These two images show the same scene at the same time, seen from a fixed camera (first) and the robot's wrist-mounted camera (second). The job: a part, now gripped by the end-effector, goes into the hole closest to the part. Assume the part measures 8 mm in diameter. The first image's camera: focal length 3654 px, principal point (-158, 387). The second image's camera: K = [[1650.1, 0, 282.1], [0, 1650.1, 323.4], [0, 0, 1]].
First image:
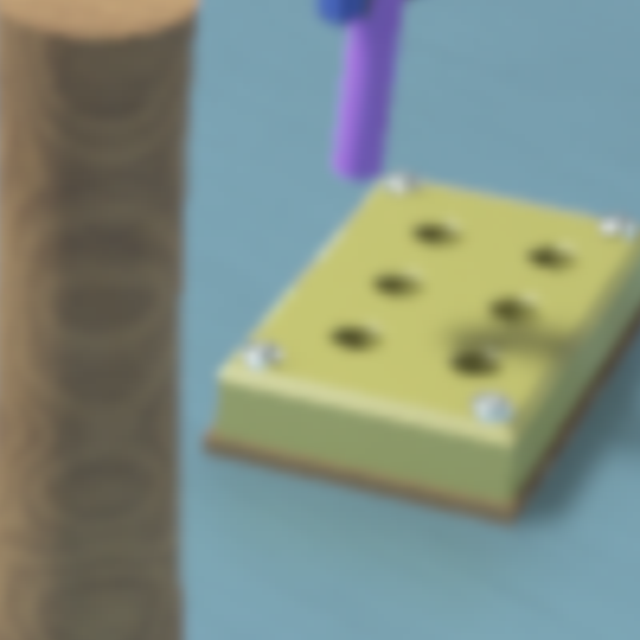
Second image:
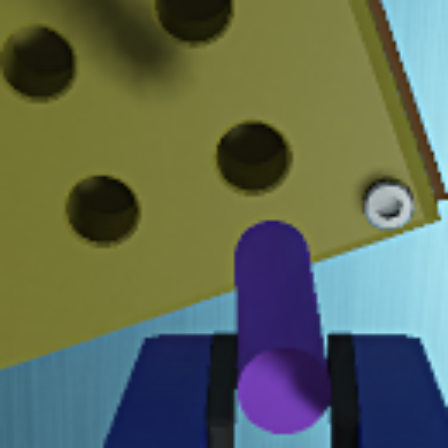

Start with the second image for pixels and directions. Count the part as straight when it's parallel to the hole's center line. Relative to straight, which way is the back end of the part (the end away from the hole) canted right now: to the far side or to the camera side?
Camera side
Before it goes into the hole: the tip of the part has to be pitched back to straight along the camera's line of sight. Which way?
Toward the lens
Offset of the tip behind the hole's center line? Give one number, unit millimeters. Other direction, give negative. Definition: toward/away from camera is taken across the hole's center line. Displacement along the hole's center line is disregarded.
0.4
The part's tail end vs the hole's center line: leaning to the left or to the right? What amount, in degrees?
1° right
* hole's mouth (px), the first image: (358, 336)
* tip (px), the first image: (358, 168)
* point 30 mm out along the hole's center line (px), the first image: (368, 171)
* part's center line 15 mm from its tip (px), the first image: (368, 86)
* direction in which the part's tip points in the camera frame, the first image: [-0.03, 0.83, 0.56]
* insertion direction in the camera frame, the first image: [0.01, 0.87, 0.50]
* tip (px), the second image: (272, 256)
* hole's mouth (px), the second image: (252, 158)
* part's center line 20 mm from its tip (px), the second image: (277, 319)
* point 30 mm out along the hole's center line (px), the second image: (250, 249)
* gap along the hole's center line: 31.1 mm
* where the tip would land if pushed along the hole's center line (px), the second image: (270, 160)
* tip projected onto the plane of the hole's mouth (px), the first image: (347, 340)
